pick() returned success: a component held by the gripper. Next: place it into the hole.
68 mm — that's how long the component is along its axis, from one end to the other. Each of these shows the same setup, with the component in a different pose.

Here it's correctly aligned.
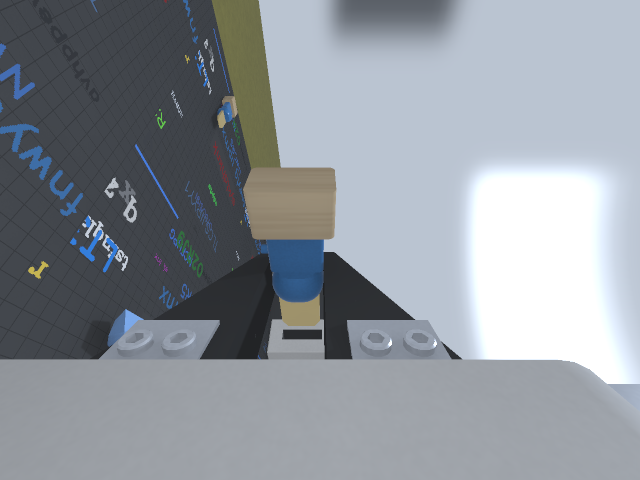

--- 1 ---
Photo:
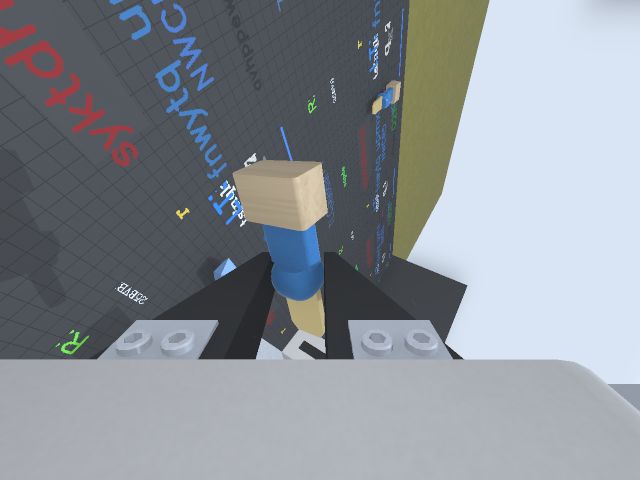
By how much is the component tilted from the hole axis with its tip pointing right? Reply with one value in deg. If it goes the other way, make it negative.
3

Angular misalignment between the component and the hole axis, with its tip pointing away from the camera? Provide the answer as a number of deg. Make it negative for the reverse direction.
-15
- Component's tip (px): (310, 331)
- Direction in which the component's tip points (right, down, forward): [0.13, 0.86, 0.50]

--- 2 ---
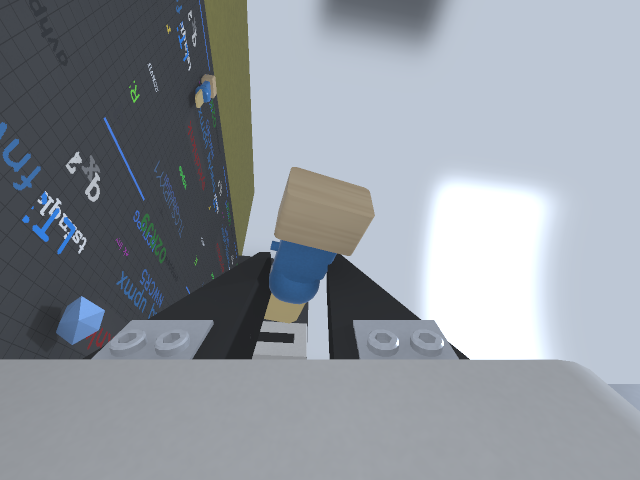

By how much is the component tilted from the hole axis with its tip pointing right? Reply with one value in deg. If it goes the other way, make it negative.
-10

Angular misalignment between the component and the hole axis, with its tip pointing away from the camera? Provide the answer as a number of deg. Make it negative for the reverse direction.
2
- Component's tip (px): (276, 319)
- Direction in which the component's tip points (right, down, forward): [-0.32, 0.69, 0.65]

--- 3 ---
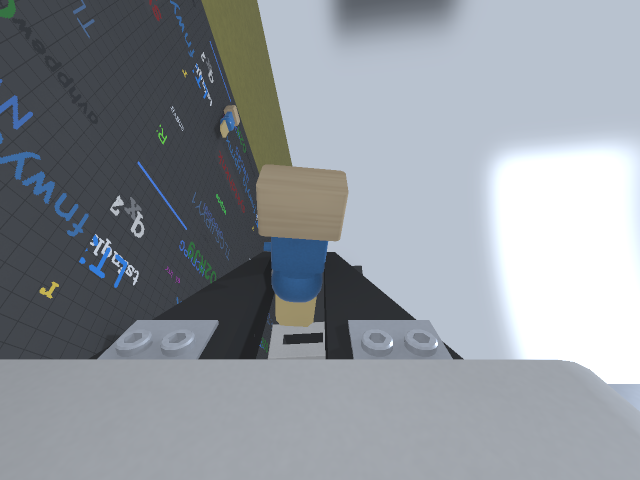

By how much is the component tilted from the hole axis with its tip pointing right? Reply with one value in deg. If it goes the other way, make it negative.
-11
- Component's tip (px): (294, 324)
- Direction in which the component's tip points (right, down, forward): [-0.09, 0.77, 0.63]

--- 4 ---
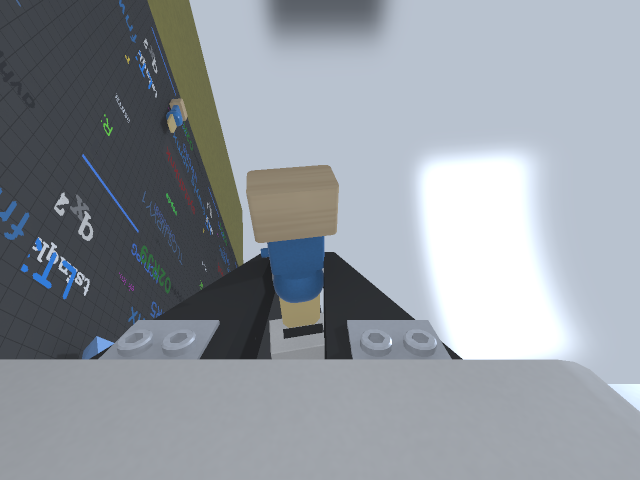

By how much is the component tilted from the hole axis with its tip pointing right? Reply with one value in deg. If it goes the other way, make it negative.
0

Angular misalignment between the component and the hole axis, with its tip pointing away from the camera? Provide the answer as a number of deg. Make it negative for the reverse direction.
0
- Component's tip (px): (301, 324)
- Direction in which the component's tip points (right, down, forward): [0.00, 0.77, 0.64]

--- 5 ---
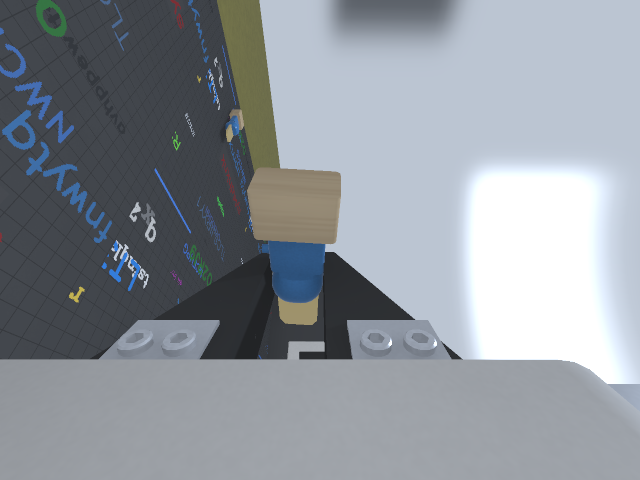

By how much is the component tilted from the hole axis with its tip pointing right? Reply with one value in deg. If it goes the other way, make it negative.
-2

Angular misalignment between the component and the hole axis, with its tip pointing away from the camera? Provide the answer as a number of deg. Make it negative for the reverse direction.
1
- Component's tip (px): (298, 322)
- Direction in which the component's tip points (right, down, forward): [-0.04, 0.75, 0.66]

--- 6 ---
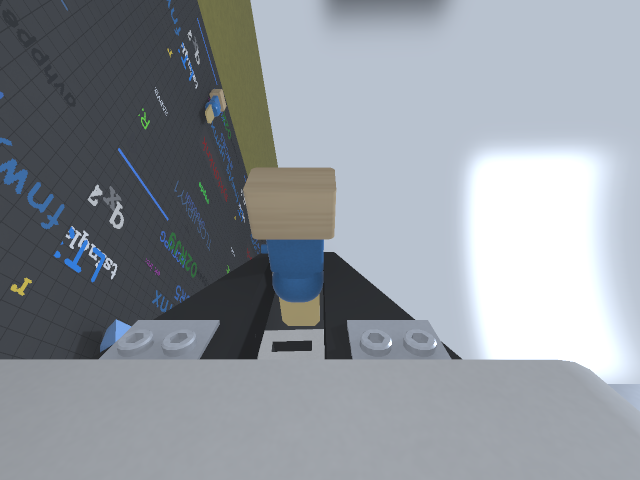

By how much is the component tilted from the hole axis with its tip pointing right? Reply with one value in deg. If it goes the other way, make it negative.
-1

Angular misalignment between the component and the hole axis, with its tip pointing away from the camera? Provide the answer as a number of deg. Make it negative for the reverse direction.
-2
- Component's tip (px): (301, 324)
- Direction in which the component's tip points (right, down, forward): [0.00, 0.77, 0.64]
